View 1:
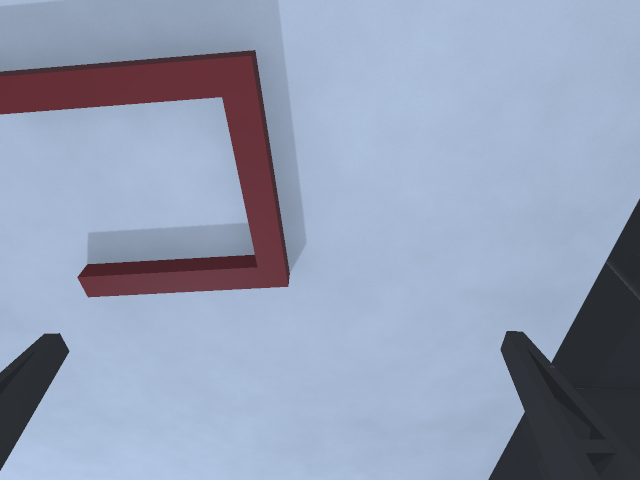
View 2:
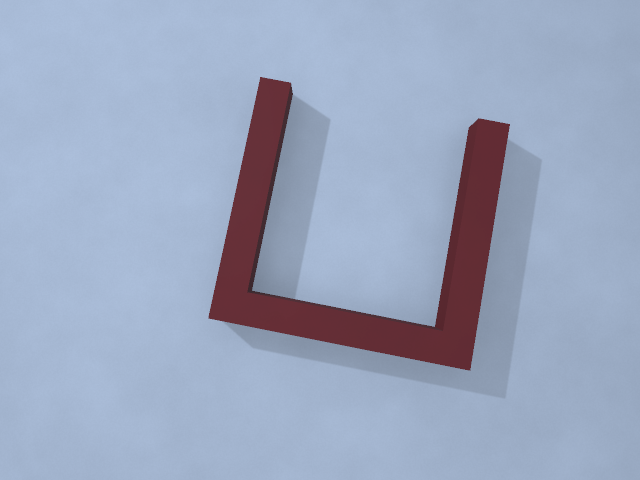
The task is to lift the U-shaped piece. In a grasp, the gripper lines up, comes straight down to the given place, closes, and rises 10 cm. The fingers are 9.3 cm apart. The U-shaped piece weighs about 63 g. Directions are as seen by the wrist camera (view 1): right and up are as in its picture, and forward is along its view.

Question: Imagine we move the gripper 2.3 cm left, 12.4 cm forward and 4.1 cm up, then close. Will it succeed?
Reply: No.

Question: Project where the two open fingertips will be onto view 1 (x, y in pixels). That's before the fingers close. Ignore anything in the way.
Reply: (169, 202) and (351, 200)
